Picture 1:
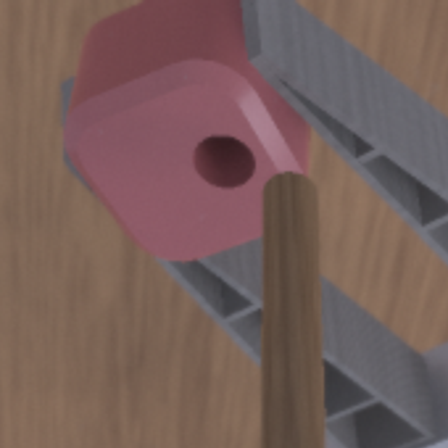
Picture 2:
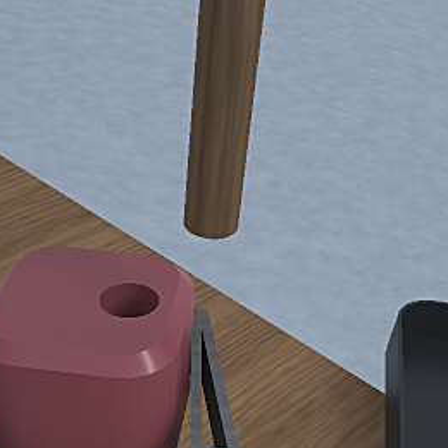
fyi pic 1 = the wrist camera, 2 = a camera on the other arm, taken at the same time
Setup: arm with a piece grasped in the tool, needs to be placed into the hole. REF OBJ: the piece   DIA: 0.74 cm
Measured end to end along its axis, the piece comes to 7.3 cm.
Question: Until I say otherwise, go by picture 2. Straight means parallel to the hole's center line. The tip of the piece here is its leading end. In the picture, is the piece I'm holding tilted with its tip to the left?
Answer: Yes
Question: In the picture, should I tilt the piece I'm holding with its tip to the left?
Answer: No
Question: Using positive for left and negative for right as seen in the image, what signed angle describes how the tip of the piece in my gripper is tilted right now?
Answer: 2.2°
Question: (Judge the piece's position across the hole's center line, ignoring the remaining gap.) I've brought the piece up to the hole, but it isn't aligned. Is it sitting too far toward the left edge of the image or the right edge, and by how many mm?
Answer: The right edge, 11.2 mm
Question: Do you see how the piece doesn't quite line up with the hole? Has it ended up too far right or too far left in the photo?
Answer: It's ended up too far right.
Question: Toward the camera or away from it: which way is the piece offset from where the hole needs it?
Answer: Toward
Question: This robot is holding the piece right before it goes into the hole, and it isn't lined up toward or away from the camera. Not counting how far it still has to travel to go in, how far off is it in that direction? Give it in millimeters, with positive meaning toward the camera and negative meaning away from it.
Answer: +1.4 mm
